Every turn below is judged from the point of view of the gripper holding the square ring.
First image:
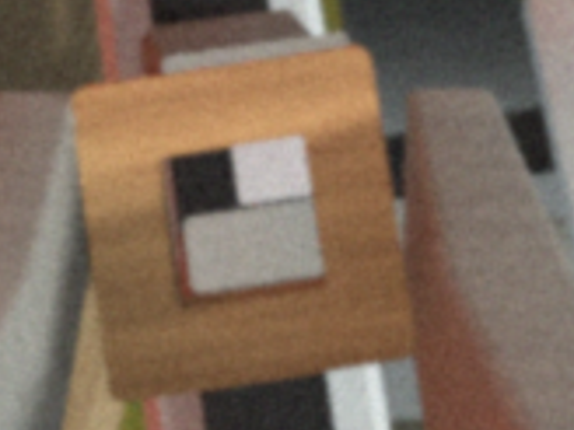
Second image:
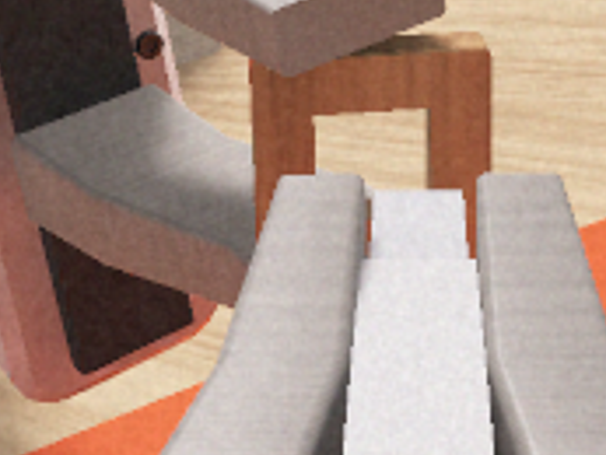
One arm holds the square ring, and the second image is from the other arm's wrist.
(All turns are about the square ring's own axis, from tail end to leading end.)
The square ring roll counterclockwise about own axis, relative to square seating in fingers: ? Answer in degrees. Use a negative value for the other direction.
8.2
